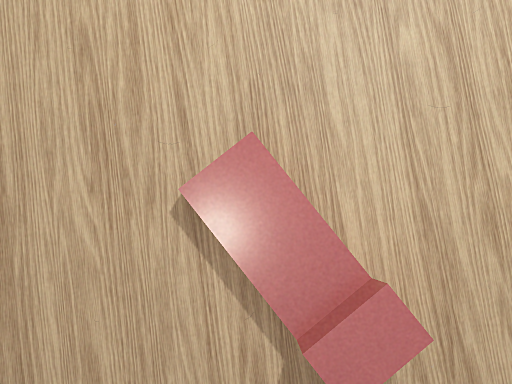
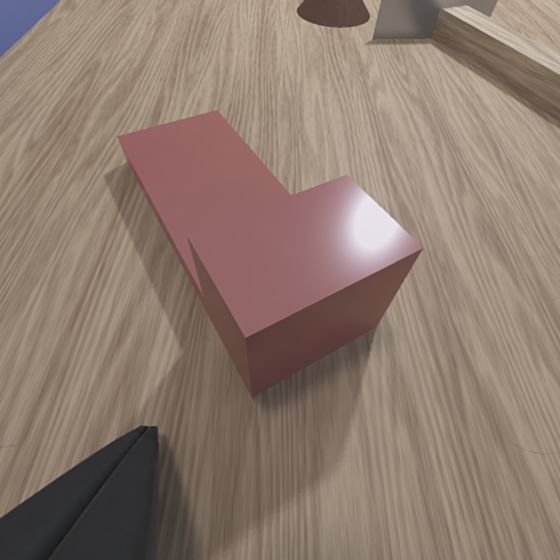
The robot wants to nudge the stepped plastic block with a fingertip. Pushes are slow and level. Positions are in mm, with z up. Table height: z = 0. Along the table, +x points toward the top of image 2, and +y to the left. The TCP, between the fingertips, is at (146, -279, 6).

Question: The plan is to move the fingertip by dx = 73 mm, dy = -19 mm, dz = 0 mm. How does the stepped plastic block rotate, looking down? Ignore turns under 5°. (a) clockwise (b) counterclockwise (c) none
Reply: c

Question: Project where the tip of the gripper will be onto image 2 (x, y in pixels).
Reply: (229, 253)
